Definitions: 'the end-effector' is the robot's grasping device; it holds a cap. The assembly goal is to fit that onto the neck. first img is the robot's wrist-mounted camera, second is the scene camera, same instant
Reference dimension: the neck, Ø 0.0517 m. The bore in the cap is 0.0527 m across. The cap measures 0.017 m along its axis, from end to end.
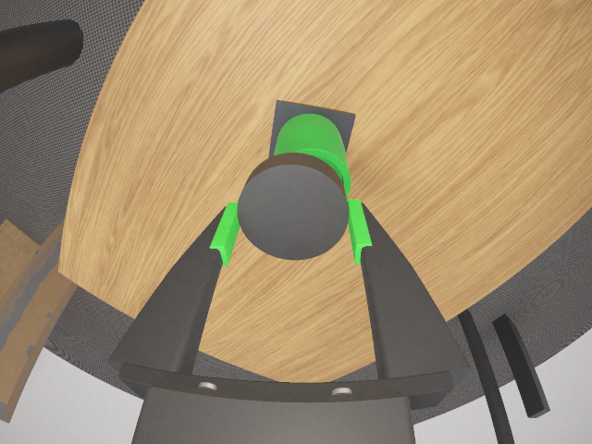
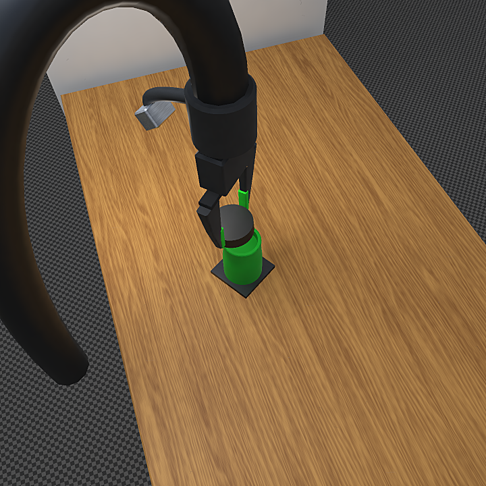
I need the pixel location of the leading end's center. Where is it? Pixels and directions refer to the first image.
(294, 200)

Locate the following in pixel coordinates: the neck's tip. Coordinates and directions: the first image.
(311, 186)

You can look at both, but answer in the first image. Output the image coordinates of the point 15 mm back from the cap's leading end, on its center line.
(292, 215)

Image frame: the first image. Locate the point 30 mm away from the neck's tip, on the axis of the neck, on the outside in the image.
(312, 212)

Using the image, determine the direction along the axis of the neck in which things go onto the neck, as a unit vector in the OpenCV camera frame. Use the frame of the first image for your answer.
[0.02, -0.59, 0.81]

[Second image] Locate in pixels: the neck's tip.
(241, 239)

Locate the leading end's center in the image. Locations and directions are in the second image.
(232, 229)

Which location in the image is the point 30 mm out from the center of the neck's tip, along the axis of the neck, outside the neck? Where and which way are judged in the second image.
(241, 226)

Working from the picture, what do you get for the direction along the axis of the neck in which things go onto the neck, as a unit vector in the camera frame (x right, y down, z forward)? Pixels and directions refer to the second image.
[0.00, 0.54, 0.84]

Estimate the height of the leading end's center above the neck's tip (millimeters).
30 mm

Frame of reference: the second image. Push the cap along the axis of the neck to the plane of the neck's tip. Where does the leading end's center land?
(233, 242)

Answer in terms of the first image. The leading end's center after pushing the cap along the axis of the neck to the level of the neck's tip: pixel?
(295, 175)

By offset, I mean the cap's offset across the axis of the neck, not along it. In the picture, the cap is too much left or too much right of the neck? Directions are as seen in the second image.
Too much left

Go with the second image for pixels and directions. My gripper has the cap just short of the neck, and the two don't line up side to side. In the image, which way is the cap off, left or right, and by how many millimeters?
Left, 12 mm

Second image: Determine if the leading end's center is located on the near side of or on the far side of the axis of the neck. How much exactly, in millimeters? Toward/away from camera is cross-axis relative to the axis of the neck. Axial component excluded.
Near side, 4 mm

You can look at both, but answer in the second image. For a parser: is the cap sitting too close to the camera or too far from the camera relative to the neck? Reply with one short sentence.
It is too close to the camera.

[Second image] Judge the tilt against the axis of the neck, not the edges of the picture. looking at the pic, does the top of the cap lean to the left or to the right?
left

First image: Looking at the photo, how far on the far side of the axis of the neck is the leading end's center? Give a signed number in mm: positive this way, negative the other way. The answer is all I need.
-8

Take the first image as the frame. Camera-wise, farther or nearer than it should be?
Nearer
